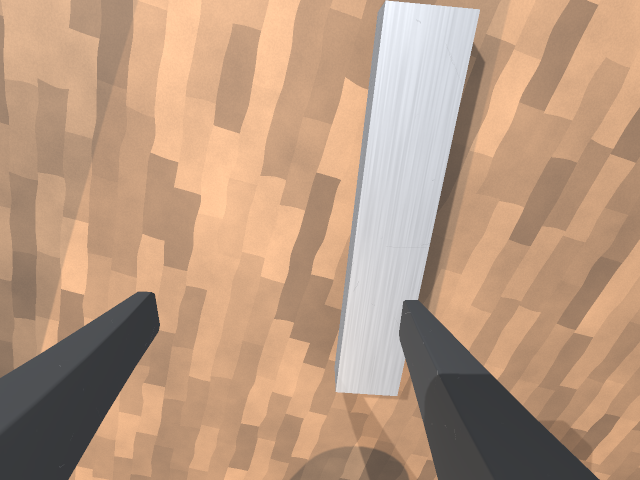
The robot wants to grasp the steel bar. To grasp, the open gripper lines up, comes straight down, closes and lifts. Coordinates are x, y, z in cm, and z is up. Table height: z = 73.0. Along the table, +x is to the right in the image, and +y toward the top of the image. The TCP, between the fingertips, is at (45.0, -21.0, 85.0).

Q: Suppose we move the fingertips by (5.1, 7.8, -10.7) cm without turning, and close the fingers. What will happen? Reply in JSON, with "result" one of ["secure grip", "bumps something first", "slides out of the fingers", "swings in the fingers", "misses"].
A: {"result": "swings in the fingers"}

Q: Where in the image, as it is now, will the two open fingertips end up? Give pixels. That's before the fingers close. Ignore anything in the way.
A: (334, 41) and (478, 46)
